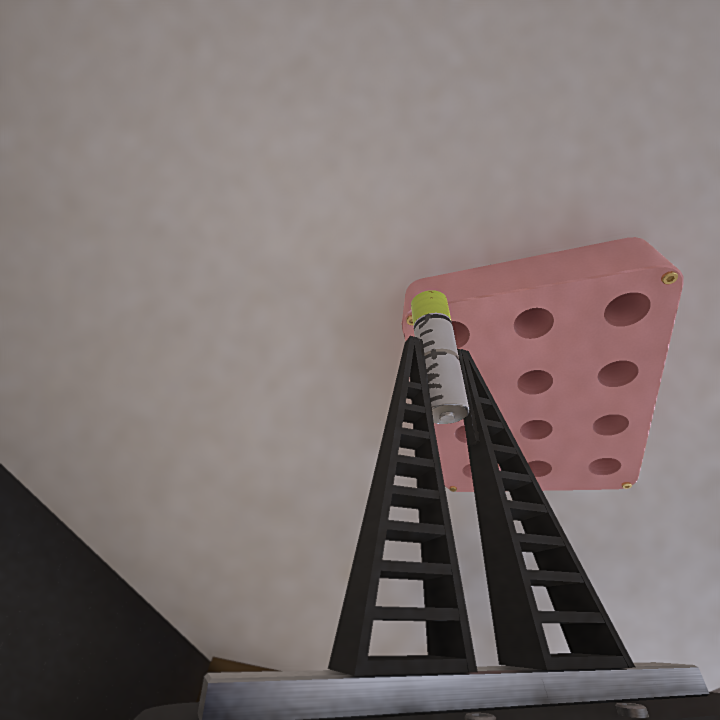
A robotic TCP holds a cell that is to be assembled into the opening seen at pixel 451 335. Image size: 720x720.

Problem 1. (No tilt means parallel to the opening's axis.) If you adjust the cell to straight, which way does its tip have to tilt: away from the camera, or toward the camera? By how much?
Away from the camera, 16.3 degrees
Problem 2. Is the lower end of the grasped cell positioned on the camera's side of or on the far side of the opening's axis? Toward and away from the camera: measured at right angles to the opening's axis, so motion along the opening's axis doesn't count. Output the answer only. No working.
Camera's side
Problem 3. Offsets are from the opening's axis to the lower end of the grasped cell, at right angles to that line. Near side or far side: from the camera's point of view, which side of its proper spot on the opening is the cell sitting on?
Near side
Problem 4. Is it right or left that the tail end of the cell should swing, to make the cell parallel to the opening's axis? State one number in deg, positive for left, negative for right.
6.5
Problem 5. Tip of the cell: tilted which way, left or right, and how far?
6.5° to the left
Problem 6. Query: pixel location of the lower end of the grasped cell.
(428, 302)
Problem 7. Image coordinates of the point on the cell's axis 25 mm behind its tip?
(436, 352)
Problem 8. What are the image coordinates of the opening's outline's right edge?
(469, 335)
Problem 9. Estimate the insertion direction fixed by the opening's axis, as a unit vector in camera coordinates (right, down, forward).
[0.17, -0.62, 0.76]
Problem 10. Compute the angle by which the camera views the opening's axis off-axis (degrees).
34.9
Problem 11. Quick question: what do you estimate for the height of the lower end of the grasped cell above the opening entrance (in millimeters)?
10
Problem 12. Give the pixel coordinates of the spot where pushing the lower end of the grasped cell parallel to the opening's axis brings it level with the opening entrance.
(429, 290)
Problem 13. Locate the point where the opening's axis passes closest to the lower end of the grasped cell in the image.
(452, 349)
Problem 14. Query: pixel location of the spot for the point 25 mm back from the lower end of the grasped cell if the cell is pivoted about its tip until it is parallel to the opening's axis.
(427, 339)
